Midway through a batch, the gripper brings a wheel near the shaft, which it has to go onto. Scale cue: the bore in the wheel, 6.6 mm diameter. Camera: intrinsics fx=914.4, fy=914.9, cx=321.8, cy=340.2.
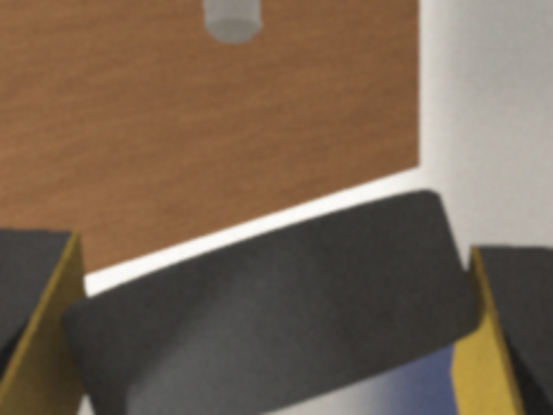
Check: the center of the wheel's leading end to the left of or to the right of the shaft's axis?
Right
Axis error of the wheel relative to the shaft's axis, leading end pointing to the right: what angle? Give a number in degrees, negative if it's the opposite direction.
-17
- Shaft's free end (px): [233, 38]
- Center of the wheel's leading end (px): [250, 252]
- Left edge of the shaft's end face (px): [216, 38]
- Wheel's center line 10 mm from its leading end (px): [280, 340]
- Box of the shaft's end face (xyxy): [216, 33, 250, 42]
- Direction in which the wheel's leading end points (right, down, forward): [-0.32, -0.95, -0.05]
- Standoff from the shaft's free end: 22.6 mm
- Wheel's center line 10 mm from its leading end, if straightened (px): [253, 344]
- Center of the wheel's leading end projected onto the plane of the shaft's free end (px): [244, 38]
